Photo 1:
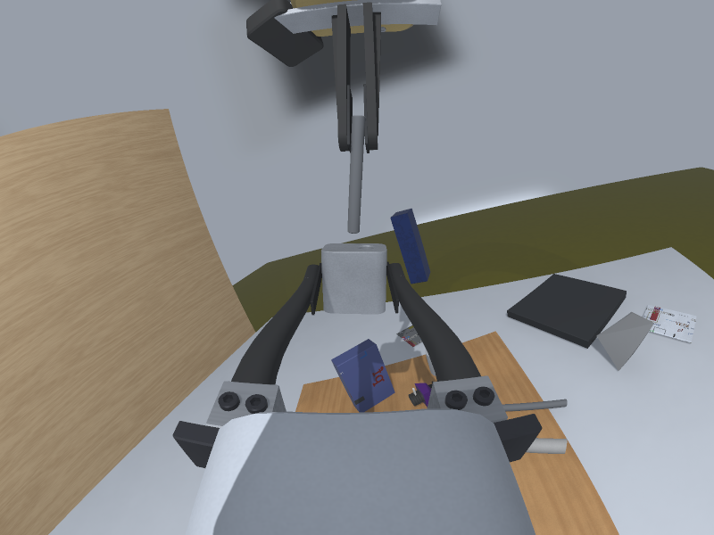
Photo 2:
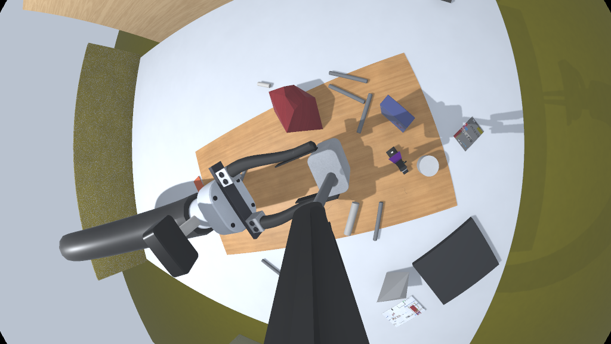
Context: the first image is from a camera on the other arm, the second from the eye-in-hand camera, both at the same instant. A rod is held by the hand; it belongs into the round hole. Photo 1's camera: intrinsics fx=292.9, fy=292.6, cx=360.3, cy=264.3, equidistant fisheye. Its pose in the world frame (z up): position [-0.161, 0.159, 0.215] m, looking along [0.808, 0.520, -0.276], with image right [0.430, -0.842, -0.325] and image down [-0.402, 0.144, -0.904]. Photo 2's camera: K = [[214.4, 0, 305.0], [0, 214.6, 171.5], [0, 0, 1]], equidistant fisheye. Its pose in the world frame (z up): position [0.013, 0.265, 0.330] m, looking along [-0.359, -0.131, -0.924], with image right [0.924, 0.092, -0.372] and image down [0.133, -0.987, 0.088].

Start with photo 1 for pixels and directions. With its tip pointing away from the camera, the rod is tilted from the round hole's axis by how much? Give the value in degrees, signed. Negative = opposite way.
8.4
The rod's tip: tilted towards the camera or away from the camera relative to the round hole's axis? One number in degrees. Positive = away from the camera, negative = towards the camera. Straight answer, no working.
8.4
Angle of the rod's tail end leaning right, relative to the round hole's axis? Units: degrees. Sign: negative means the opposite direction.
2.9
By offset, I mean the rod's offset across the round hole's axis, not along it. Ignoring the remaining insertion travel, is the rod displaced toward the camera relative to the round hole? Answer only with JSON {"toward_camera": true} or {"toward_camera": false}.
{"toward_camera": false}
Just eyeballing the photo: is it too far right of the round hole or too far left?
It's too far left.
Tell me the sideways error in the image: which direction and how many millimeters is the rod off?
Left, 7.1 mm
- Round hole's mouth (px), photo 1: (366, 247)
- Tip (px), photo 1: (353, 232)
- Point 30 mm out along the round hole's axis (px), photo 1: (366, 192)
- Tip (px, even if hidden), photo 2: (331, 176)
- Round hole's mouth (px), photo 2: (332, 181)
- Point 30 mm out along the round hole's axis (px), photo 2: (326, 202)
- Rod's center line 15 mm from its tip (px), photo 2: (326, 187)
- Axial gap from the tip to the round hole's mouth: 7.9 mm
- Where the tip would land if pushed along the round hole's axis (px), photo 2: (332, 171)
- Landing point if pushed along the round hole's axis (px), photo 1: (353, 245)
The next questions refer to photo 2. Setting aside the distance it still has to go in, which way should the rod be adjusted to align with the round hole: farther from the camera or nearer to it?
Farther
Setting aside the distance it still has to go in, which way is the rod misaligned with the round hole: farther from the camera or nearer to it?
Nearer
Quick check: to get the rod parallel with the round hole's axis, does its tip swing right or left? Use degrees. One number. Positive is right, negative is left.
-4.8
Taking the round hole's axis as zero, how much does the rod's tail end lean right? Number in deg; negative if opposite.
-4.8
